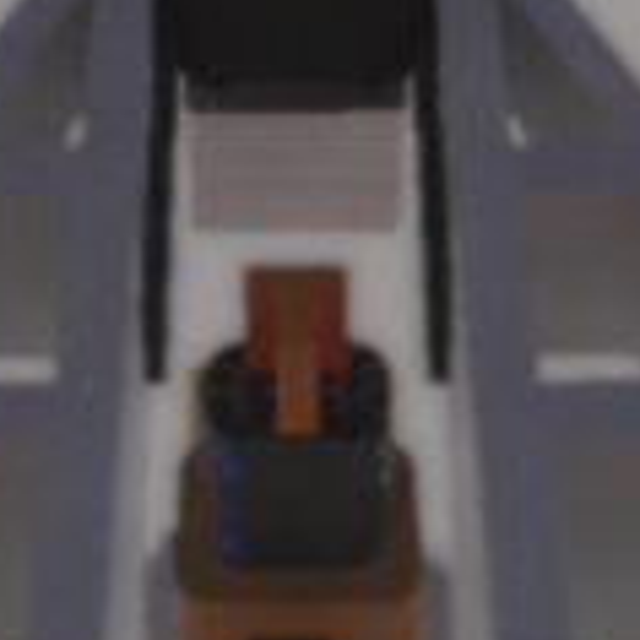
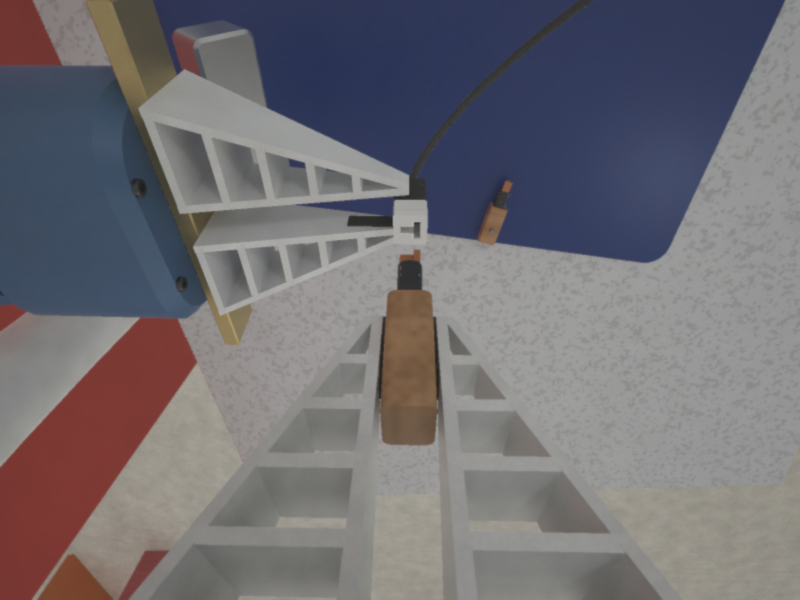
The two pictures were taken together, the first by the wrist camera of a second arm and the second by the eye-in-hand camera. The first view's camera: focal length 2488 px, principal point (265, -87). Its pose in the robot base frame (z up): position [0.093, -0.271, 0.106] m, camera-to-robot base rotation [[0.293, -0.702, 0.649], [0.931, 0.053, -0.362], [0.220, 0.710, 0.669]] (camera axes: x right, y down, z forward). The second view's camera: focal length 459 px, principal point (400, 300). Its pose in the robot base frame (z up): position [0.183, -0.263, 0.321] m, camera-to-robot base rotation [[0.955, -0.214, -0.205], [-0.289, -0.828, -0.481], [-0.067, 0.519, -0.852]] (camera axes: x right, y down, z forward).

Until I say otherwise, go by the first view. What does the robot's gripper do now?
It's lined up and straight, so push it straight in.
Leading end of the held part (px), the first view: (296, 304)
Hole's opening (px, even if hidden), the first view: (295, 148)
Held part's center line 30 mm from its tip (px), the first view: (297, 594)
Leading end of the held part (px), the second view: (410, 257)
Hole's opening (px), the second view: (410, 230)
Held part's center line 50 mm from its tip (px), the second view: (408, 413)
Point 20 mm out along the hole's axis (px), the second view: (409, 274)
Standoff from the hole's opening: 12.8 mm
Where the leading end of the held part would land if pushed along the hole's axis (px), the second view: (410, 230)
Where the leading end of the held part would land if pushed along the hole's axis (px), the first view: (295, 148)
